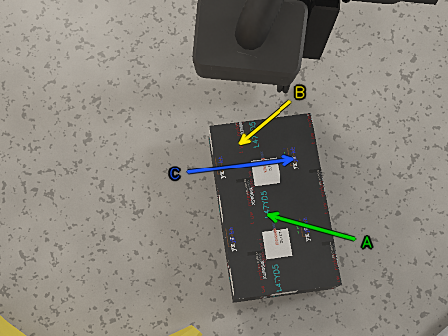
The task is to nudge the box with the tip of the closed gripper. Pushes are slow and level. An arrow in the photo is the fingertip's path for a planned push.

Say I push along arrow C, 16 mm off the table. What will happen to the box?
It slides, and turns clockwise by about 40° (seen from above).
